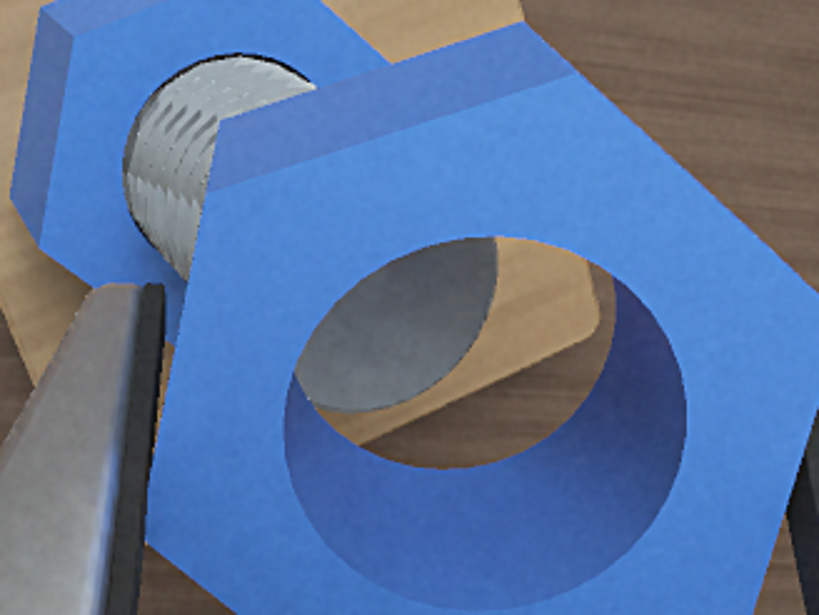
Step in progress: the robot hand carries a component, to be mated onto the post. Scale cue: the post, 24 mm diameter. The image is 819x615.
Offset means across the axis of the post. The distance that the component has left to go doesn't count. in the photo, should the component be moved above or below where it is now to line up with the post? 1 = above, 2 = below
2
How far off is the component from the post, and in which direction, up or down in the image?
2.4 mm up
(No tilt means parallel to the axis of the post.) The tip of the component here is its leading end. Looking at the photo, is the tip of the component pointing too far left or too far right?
It's pointing too far right.
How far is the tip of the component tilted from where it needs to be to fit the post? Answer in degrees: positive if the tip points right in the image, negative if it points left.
+18°
